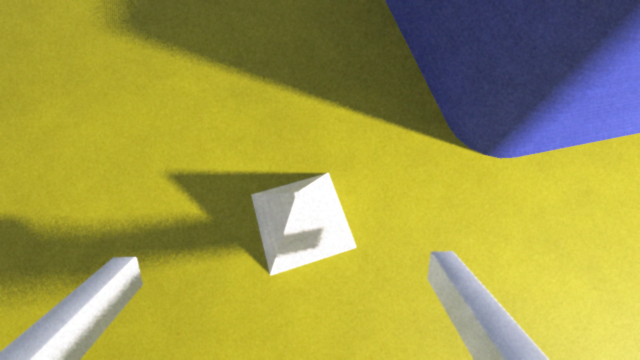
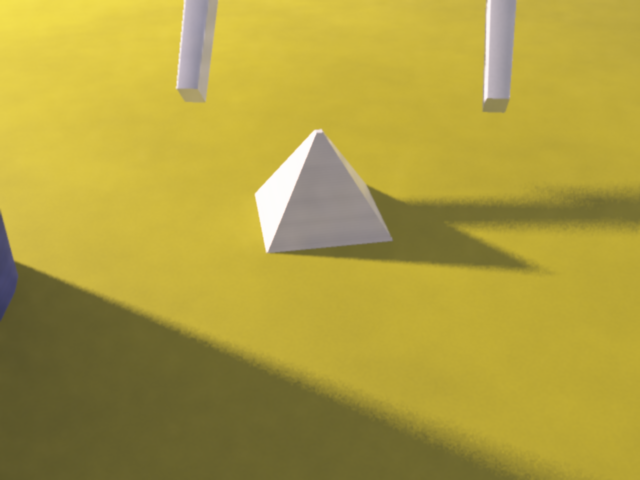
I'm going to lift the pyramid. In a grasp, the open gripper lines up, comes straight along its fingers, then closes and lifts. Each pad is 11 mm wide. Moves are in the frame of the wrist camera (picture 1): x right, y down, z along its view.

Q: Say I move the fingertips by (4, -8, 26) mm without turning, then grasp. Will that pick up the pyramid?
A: No

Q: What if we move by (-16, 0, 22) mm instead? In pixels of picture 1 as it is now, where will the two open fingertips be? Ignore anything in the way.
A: (133, 254) and (369, 250)
